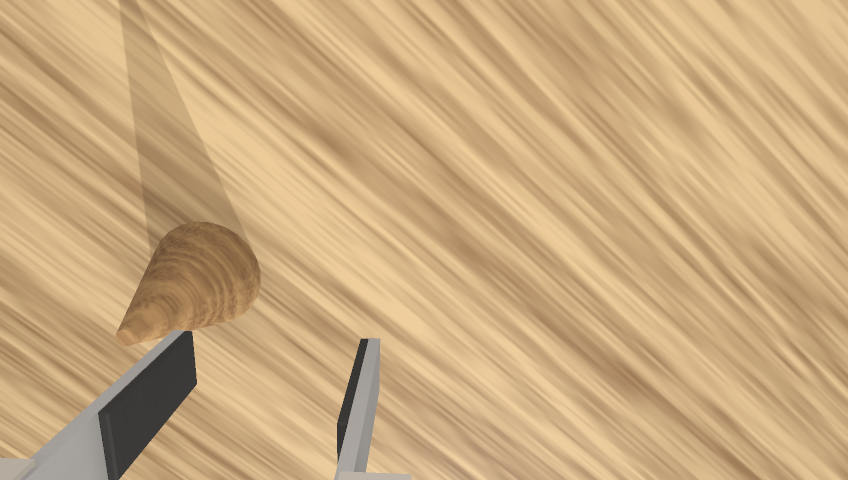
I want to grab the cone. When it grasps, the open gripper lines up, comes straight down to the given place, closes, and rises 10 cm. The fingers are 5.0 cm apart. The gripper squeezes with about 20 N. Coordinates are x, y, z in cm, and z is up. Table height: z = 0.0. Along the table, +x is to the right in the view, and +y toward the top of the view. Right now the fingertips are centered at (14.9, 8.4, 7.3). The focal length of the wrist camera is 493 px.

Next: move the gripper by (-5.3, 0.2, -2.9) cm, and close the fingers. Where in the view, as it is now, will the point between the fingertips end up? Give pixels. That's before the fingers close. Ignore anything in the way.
(153, 315)

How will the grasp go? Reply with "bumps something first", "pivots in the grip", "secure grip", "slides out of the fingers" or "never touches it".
secure grip
